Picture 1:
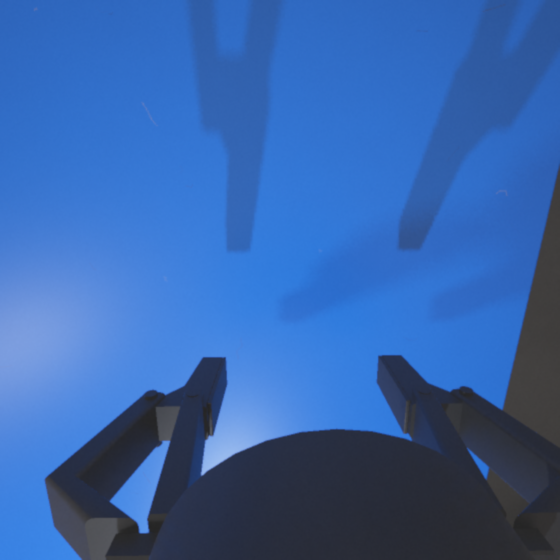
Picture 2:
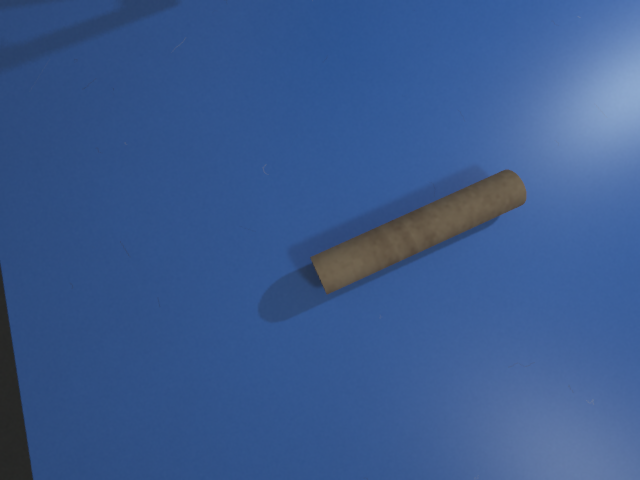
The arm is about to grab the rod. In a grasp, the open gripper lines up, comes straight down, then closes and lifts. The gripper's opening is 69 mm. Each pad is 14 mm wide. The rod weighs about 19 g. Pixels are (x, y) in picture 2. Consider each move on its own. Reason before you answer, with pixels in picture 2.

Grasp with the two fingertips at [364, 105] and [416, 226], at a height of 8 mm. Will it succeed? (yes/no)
Way in: a finger hits the rod at [411, 231].
Answer: no

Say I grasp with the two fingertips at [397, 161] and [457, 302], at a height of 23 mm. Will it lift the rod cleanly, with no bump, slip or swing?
Way in: clear.
Between the pads: nothing. They close 4 mm short of it.
Answer: No

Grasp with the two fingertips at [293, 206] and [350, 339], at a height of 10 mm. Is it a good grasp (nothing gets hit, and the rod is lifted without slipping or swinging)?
Way in: clear.
The fingers overlap it by 10 mm from their tips.
Width at the pads: 18 mm
Once gripped, the pads press on it about 5° from head-on.
Weight: about 19 g
Center of mass: [417, 231], 50 mm horizontally from the middle of where it's gripped
The pads can hold that.
Answer: Yes.

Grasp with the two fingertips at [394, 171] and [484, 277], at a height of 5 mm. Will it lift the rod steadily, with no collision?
Way in: clear.
The fingers overlap it by 14 mm from their tips.
Width at the pads: 22 mm
Once gripped, the pads press on it head-on.
Weight: about 19 g
Center of mass: [417, 231], 13 mm horizontally from the middle of where it's gripped
The pads can hold that.
Answer: Yes.

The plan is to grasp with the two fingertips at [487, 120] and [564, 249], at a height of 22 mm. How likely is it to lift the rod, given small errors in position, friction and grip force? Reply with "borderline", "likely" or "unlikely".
Way in: clear.
Between the pads: nothing. They close 2 mm short of it.
Answer: unlikely

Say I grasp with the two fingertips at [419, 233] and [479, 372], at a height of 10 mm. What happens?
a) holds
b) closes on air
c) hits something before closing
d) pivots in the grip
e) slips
Way in: a finger hits the rod at [411, 232].
Answer: c
